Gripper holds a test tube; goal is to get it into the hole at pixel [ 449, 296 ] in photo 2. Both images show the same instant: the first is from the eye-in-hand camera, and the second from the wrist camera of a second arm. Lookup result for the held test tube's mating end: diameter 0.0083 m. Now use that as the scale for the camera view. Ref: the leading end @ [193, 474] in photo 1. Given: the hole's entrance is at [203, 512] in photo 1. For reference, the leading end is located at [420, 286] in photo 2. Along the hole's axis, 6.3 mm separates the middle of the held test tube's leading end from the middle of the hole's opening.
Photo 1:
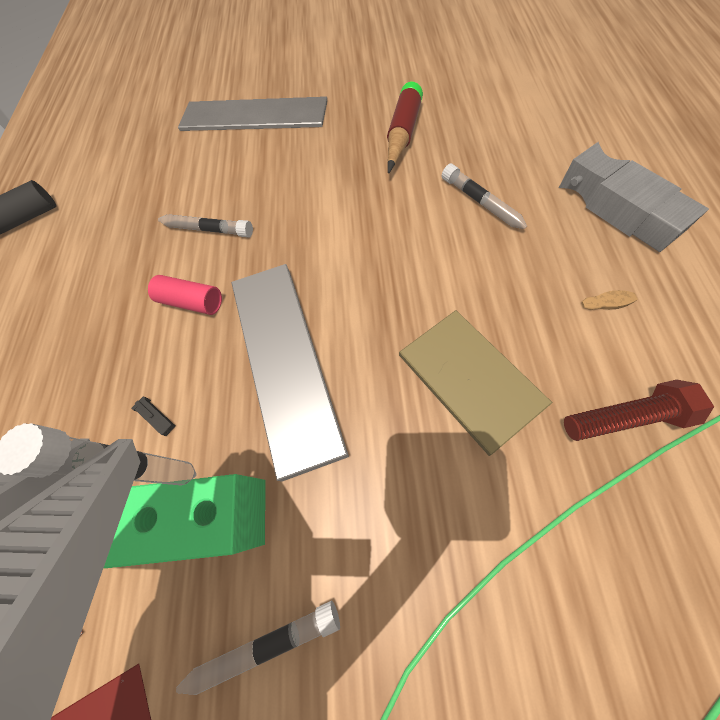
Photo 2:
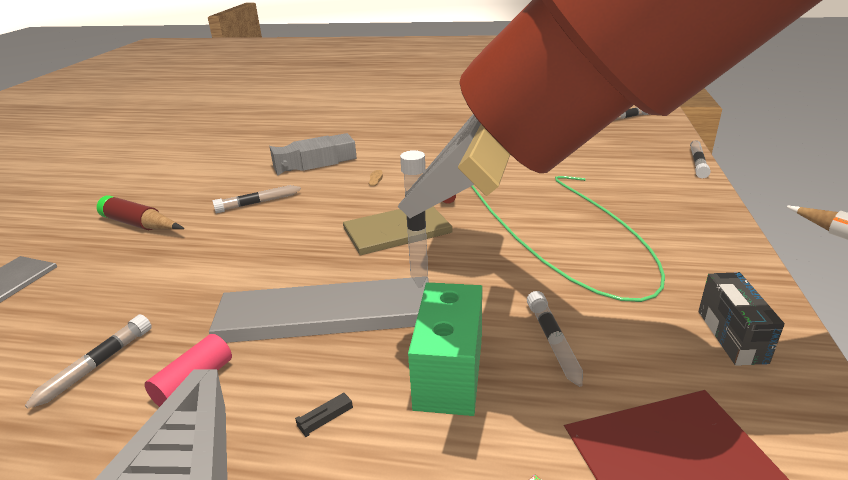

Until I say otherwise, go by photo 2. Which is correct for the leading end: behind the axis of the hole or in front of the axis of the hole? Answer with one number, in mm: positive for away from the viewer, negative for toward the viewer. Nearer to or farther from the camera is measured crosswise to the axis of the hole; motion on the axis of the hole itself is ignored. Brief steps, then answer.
Photo 2: leading end at [420, 286], hole at [449, 296]
Photo 1: leading end at [193, 474], hole at [203, 512]
Let g be the gap along the axis, d the offset away from photo 2's camera, and s the offset to the right in photo 2
s ≈ -13.8 mm
In photo 2 it looks 5.0 mm out along the axis: 0.8 g + 0.6 d + 0.02 s = 5.0
In photo 1 it looks 5.3 mm out along the axis: 0.46 g - 0.86 d - 0.2 s = 5.3
Solving: g = 6.3 mm, d = 0.4 mm
So: 0.4
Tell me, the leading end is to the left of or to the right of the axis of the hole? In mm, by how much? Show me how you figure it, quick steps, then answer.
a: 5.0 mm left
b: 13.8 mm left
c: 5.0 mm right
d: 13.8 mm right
Leading end at [420, 286], hole at [449, 296]
Gap along the axis ≈ 6.3 mm
Pushed straight in, it lands at [420, 297]
Its miss has a component of 28.6 px to the left
Scale that way ≈ 2.07 px/mm
Offset = 28.6 / 2.07 = 13.8 mm
So: b
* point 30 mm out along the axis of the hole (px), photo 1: [154, 514]
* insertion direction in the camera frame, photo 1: [0.09, 0.39, 0.92]
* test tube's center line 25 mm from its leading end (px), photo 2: [417, 242]
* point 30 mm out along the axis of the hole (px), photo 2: [447, 243]
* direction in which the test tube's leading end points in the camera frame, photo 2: [0.04, 0.86, 0.52]
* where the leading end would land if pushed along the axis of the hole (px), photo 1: [202, 476]
